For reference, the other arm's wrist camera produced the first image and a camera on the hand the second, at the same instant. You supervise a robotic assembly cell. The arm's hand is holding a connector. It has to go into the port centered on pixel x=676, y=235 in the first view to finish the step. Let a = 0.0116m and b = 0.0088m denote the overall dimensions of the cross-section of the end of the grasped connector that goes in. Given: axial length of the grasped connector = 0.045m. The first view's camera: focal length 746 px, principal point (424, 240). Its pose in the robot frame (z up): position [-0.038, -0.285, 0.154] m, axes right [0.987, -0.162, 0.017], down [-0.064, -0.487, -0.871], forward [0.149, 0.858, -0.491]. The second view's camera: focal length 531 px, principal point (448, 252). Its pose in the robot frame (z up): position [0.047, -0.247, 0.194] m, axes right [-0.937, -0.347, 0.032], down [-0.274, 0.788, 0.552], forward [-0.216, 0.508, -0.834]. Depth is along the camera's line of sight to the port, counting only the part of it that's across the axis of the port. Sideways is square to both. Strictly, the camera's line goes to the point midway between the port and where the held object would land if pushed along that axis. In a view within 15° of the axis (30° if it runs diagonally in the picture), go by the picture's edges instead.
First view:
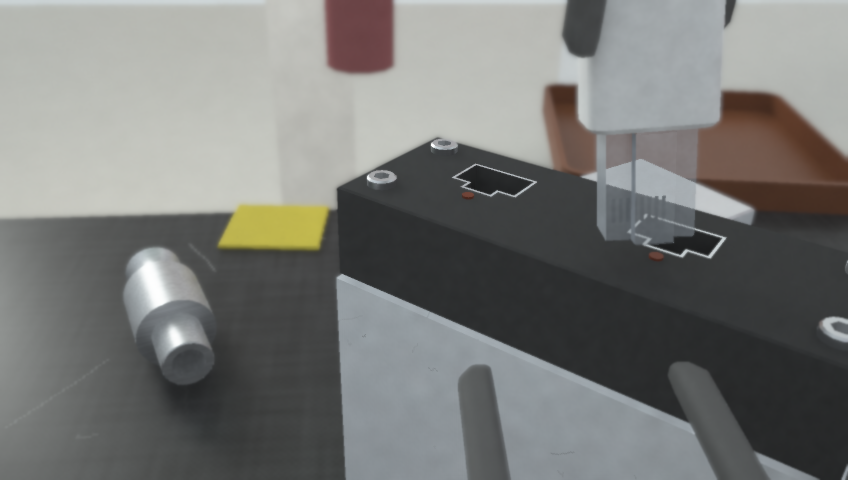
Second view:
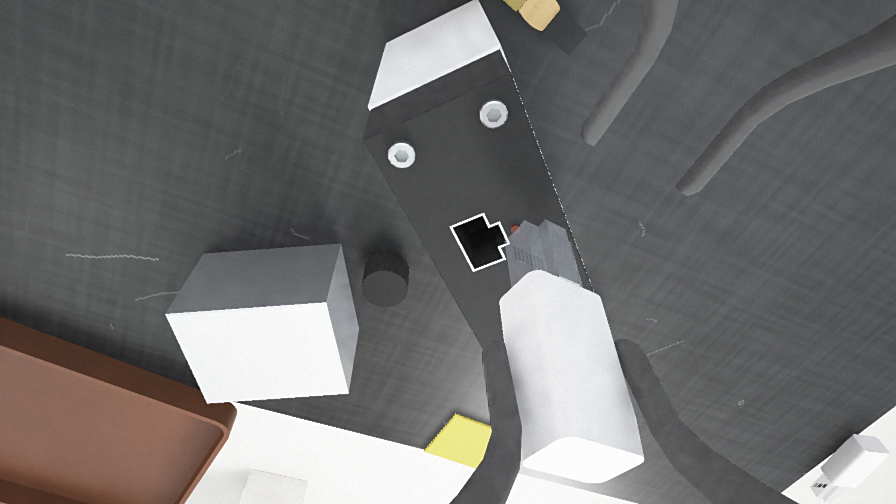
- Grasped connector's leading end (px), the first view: (643, 231)
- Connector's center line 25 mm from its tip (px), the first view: (646, 45)
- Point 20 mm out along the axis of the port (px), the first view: (702, 109)
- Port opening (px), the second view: (478, 243)
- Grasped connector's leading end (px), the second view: (537, 240)
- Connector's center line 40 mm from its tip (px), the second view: (576, 429)
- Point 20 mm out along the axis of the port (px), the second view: (487, 302)
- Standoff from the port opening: 5.3 mm
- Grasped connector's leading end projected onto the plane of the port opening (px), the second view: (533, 227)
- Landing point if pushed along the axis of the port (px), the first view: (637, 264)

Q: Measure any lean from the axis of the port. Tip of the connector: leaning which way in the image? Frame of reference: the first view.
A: Right

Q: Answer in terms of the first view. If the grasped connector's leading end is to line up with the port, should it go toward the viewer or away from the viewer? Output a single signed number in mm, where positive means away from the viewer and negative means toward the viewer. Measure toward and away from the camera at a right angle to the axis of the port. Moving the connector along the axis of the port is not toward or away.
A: 11.1

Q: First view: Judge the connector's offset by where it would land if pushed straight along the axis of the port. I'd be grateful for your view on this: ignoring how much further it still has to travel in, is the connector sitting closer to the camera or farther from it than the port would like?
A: closer

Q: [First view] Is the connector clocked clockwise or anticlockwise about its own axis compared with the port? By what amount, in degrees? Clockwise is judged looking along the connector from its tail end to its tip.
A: Anticlockwise, 34°

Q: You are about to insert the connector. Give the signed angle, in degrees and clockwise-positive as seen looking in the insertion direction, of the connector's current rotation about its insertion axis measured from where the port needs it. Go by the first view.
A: -34°

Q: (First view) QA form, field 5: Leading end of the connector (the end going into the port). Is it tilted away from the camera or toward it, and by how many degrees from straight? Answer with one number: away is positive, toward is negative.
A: -8°
